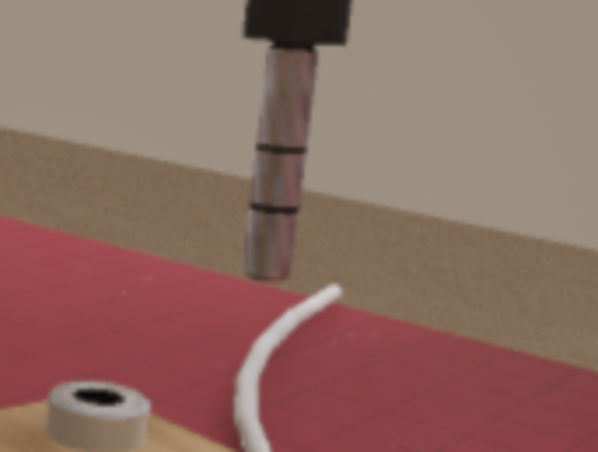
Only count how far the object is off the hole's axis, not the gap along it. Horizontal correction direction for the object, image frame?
left

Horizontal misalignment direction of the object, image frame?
right

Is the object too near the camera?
No

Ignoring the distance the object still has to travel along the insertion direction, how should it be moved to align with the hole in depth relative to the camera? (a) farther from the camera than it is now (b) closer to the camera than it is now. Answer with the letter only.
b
